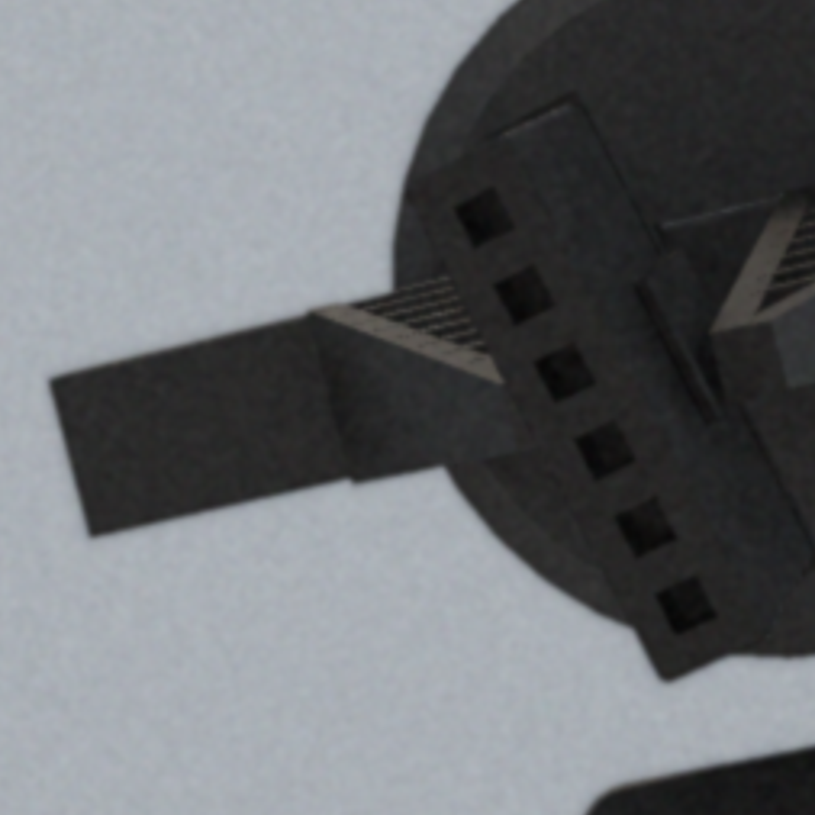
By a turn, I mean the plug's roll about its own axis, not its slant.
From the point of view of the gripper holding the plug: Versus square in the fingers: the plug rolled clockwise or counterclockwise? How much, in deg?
Clockwise, 13°
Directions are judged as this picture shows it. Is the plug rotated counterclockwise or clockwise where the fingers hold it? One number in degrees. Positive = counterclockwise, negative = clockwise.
13
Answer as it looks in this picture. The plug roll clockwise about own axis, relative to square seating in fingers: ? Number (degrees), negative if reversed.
-13
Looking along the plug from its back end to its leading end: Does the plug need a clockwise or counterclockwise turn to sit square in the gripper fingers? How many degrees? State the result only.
Counterclockwise, 13°
